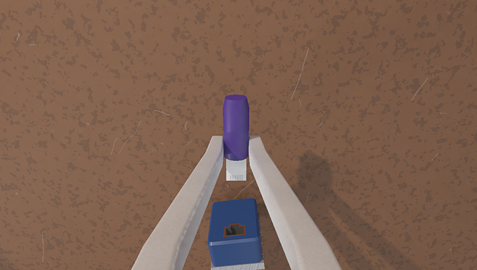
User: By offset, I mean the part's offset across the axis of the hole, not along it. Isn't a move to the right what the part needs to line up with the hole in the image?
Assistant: No
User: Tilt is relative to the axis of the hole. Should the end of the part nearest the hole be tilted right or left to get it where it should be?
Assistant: right
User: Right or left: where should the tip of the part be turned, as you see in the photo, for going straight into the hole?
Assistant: right
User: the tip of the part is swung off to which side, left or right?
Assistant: left
